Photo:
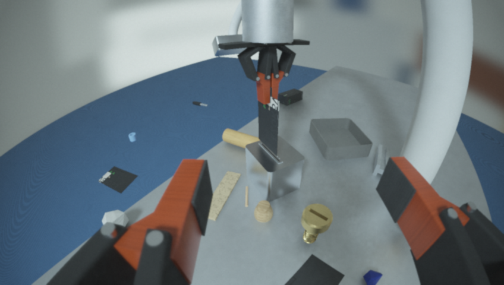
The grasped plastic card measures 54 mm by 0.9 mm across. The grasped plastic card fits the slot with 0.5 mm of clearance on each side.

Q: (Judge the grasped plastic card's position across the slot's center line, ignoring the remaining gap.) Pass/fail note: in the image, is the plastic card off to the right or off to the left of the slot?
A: Off to the left

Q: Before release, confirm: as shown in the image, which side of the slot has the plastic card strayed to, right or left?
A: Left
